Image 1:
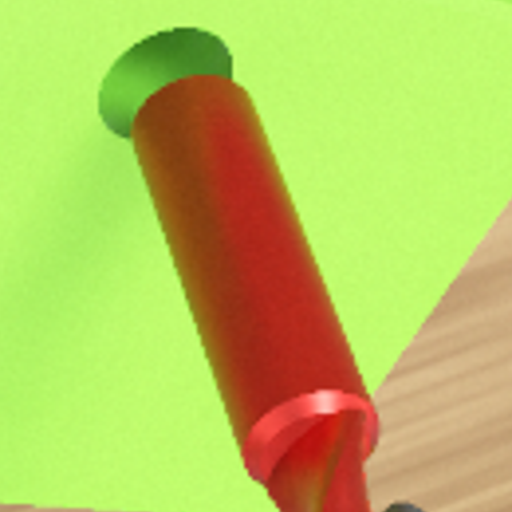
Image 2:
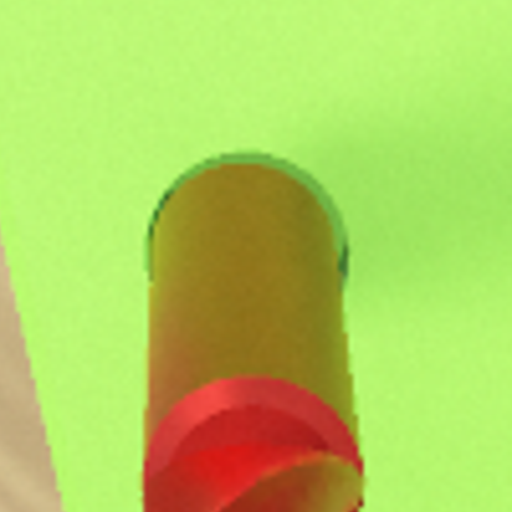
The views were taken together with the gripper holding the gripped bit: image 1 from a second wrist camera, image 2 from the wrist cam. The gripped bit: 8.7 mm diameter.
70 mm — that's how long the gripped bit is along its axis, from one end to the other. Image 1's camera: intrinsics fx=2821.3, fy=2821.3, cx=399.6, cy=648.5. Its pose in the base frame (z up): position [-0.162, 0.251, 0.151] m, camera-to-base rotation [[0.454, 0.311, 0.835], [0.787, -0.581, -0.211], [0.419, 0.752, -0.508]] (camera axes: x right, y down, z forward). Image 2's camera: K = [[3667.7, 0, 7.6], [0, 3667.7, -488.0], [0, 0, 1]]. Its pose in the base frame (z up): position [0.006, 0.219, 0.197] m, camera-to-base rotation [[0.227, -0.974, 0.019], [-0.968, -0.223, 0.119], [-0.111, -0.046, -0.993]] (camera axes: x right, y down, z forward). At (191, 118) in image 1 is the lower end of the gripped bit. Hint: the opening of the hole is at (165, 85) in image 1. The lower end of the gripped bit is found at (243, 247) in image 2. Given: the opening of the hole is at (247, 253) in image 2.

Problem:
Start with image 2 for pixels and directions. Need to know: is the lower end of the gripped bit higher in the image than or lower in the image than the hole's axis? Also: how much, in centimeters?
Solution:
Higher, 0.08 cm
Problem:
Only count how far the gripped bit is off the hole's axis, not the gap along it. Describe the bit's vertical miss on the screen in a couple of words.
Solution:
Too far up
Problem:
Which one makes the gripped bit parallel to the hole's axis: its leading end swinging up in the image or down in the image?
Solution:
Down
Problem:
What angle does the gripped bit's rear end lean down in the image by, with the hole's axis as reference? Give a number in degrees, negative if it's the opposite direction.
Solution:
8.5
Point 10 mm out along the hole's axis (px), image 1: (223, 185)
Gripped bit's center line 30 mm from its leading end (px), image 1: (309, 437)
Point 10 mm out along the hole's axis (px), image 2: (236, 288)
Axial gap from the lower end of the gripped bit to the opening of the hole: 0.30 cm
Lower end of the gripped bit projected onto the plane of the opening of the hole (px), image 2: (246, 237)
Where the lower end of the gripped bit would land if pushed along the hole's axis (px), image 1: (174, 88)
